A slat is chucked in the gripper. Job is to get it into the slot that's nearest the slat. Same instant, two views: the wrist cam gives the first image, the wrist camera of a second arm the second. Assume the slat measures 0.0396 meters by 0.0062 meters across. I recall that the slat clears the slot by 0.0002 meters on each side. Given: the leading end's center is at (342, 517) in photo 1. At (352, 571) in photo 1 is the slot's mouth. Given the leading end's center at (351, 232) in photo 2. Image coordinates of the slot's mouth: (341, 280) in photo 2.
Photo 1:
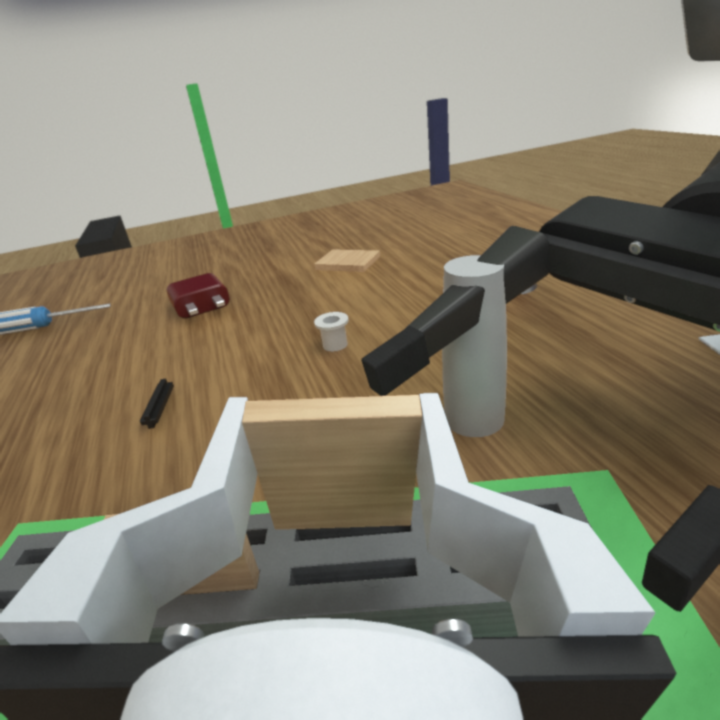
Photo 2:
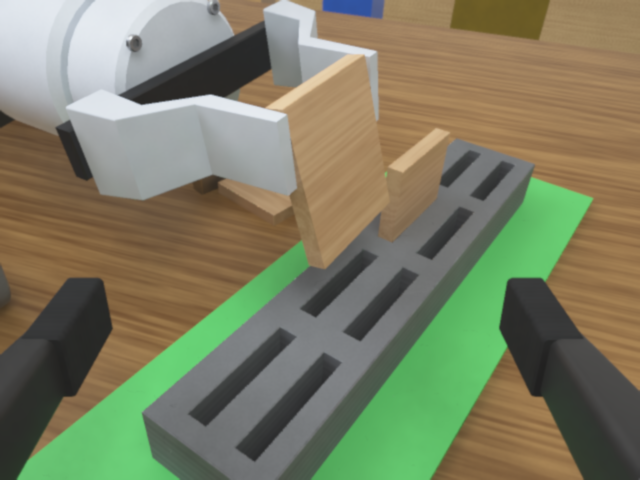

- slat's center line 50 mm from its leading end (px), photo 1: (332, 411)
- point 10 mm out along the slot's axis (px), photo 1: (348, 550)
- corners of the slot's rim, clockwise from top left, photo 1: (290, 567), (414, 557), (417, 575), (288, 585)
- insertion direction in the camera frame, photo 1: [0.12, 0.86, 0.50]
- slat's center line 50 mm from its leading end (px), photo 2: (319, 83)
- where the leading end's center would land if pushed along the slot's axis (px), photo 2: (346, 282)
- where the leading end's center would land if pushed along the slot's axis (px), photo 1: (352, 565)
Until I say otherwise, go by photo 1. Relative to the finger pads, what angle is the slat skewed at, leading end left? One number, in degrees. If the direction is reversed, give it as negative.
-1
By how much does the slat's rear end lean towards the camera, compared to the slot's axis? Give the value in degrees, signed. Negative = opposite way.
15
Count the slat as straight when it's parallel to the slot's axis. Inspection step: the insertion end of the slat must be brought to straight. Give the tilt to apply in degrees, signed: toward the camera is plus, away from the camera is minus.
15°
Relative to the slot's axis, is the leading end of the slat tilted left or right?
left
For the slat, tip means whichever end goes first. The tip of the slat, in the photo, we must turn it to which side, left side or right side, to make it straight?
right
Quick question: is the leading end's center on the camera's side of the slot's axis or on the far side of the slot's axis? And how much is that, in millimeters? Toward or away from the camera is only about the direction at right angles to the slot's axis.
far side, 2.0 mm
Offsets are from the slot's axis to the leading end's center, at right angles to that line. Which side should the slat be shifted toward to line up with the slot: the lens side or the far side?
the lens side
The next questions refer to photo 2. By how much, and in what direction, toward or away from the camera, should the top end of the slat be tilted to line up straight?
3° toward the camera
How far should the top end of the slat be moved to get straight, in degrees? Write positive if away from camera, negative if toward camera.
-3°
